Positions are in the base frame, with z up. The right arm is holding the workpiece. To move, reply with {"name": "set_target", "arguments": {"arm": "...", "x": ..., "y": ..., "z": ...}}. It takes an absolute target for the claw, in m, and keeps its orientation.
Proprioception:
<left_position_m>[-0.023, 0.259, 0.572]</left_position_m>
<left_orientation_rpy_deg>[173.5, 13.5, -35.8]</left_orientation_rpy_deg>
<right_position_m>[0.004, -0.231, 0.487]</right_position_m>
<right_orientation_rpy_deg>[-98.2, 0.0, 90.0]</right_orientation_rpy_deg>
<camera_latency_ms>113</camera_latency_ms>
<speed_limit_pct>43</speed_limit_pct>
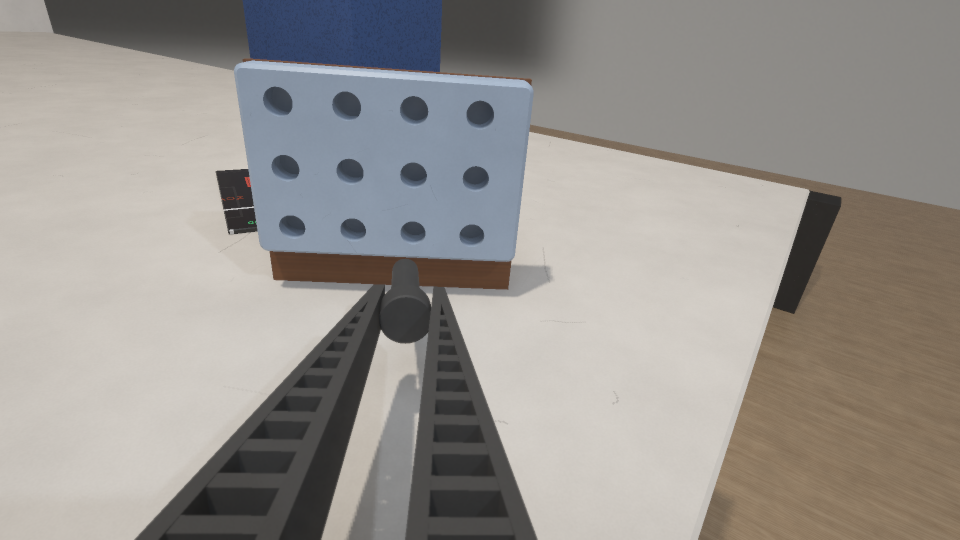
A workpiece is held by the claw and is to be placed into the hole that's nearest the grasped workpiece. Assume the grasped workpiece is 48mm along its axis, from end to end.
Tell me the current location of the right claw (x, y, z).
[0.004, -0.231, 0.487]
